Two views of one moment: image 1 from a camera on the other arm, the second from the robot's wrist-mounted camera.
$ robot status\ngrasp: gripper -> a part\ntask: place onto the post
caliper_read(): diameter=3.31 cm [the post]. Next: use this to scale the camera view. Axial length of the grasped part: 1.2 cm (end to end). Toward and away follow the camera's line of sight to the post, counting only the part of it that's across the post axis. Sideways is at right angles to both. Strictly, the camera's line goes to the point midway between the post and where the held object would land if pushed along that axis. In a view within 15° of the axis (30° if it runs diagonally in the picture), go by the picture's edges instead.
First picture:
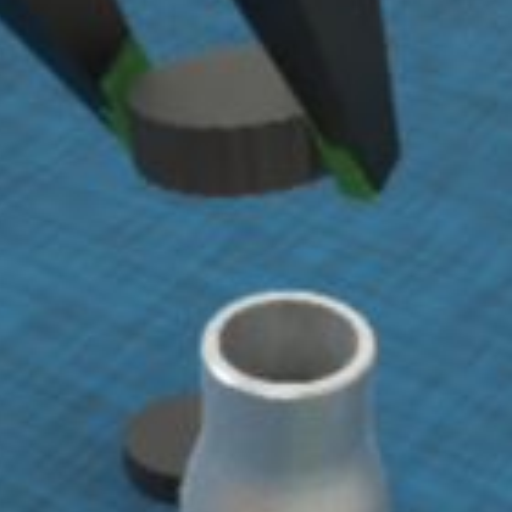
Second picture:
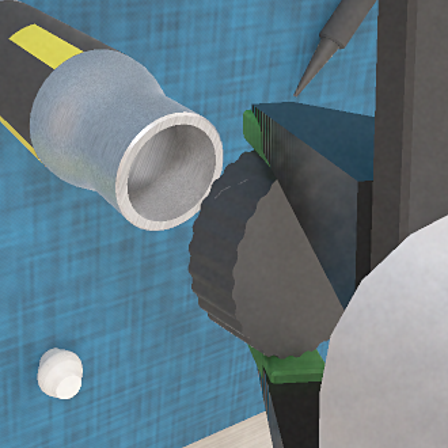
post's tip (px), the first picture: [288, 340]
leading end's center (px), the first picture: [245, 151]
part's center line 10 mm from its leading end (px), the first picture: [240, 93]
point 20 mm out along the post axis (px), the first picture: [290, 248]
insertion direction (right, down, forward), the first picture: [0.01, 0.68, 0.73]
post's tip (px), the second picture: [172, 173]
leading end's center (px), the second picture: [263, 236]
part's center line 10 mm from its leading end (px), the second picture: [303, 255]
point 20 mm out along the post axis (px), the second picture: [221, 209]
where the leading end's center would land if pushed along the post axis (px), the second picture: [154, 157]
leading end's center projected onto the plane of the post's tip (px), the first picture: [245, 346]
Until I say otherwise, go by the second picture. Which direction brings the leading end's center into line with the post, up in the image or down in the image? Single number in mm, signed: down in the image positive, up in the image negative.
0.6
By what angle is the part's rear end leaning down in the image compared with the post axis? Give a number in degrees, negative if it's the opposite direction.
-9
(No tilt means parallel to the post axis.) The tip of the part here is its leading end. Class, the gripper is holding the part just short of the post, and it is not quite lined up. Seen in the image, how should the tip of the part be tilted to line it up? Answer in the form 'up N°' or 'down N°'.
up 9°
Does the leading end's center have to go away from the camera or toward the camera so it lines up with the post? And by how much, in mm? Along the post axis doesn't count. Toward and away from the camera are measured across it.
8.2 mm away
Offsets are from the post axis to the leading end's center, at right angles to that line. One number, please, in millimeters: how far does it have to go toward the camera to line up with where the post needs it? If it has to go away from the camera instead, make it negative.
-8.2 mm
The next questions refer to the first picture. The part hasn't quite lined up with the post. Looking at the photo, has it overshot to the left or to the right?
It has overshot to the left.
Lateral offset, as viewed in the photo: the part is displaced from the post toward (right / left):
Left
